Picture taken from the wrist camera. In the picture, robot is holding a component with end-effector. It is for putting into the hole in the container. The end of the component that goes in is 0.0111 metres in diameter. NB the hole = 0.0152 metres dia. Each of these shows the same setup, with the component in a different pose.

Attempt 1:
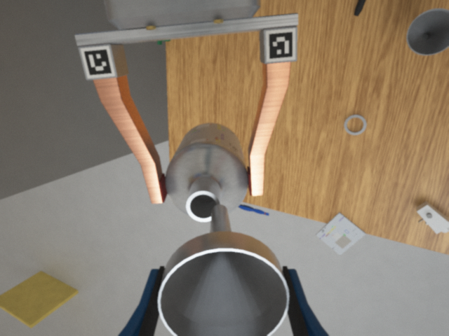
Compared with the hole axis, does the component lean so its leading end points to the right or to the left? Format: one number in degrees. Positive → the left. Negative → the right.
2
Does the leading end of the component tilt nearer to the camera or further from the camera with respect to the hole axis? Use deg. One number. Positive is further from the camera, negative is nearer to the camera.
0
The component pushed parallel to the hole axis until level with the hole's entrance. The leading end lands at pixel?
(219, 207)

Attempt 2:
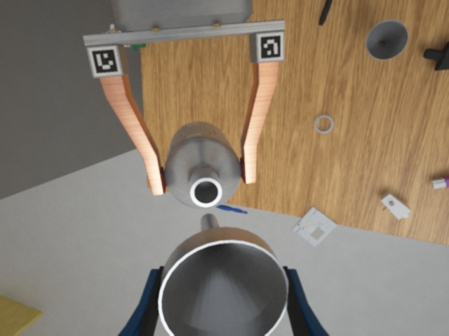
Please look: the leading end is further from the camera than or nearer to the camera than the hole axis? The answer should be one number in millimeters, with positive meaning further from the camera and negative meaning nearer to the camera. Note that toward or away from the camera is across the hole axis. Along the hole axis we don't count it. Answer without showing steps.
7.4
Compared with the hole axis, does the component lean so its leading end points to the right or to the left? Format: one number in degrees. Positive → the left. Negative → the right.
2
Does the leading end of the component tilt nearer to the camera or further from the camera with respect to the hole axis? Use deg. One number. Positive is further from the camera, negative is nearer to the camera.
4
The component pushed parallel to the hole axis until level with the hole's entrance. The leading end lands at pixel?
(206, 203)
